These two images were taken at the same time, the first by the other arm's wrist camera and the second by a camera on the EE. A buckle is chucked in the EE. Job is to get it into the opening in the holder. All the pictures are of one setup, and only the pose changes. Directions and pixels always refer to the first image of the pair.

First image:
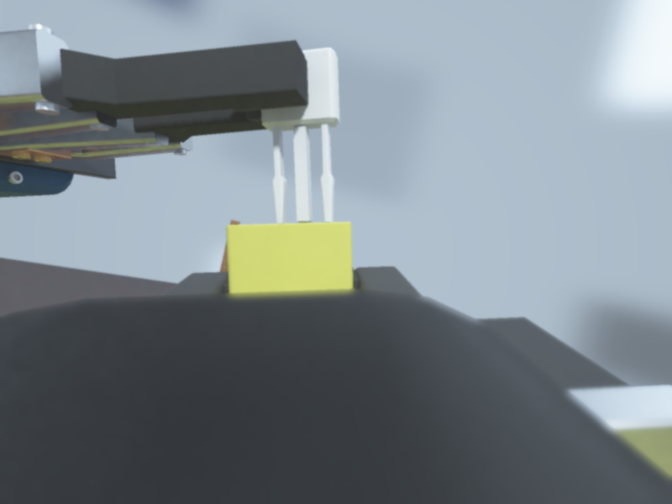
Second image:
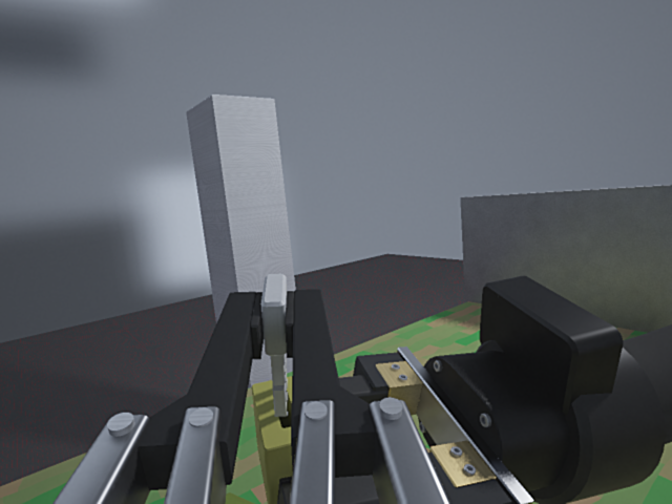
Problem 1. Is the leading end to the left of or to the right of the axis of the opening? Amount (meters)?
0.0038 m right
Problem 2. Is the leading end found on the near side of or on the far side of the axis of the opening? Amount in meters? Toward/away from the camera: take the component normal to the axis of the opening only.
0.0002 m to the far side
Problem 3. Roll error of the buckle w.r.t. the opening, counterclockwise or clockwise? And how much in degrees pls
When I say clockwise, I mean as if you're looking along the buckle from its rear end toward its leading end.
12 degrees clockwise
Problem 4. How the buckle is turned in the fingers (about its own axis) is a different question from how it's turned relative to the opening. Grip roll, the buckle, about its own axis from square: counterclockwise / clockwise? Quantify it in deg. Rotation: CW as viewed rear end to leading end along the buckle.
1 degree counterclockwise
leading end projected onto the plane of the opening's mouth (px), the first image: [304, 223]
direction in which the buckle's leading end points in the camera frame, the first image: [0.03, 1.00, 0.07]

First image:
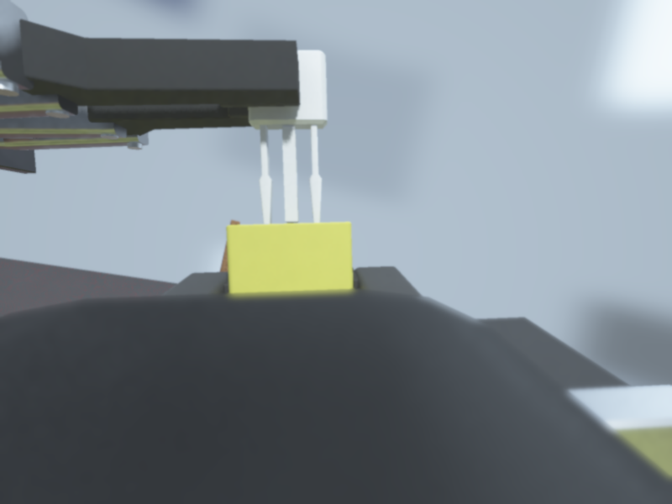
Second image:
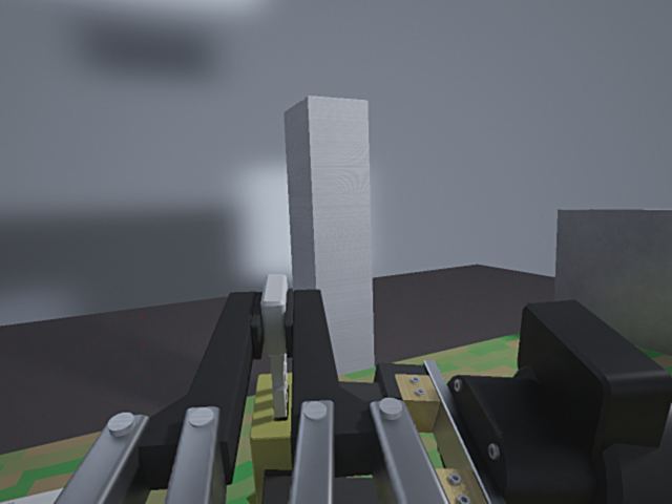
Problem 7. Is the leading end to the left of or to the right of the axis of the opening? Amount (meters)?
0.0002 m right
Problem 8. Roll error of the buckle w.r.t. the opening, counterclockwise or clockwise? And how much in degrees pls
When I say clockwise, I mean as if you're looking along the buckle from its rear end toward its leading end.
0 degrees
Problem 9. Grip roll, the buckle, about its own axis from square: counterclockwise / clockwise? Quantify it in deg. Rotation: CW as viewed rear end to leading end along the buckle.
0 degrees
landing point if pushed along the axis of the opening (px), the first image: [292, 223]
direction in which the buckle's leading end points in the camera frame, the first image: [0.03, 1.00, 0.07]
